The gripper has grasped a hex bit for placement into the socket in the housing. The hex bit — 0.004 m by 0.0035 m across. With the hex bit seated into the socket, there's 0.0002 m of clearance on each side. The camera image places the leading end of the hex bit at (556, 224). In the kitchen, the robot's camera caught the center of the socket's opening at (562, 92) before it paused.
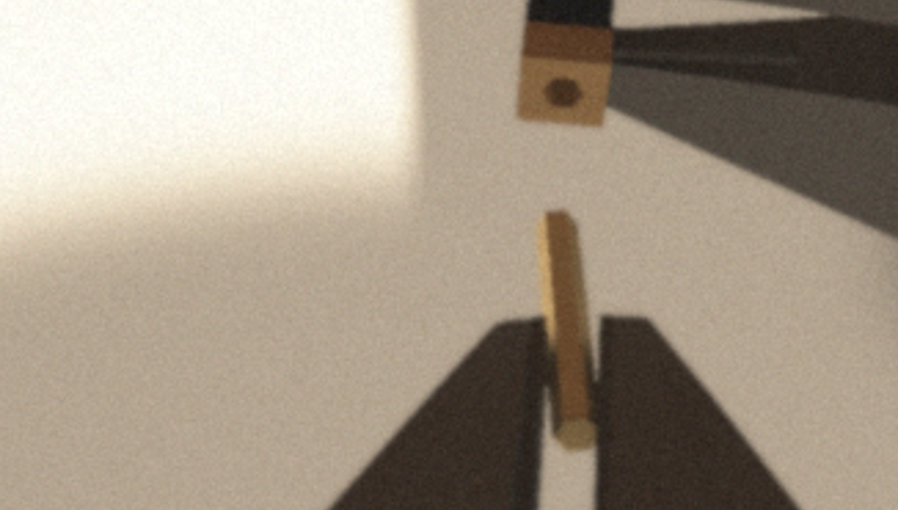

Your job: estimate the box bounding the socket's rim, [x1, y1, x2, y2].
[542, 78, 582, 107]
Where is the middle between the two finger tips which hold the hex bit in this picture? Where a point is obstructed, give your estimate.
(574, 332)
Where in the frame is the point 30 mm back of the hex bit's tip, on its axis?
(575, 415)
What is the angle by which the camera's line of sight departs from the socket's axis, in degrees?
40 degrees
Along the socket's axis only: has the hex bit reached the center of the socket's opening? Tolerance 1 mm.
no
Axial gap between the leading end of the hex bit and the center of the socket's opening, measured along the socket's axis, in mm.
17 mm
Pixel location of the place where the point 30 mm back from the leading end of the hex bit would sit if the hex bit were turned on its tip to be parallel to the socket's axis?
(536, 486)
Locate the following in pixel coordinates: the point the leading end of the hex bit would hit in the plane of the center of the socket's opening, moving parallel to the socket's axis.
(566, 109)
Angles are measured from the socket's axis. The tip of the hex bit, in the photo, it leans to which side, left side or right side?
left
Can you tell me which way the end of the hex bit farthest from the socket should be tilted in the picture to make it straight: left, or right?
Left
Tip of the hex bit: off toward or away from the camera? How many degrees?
Away, 16°
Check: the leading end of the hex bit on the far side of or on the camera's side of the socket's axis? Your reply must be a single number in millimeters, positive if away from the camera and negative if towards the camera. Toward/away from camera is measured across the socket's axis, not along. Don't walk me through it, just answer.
2
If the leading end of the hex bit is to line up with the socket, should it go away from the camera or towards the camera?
towards
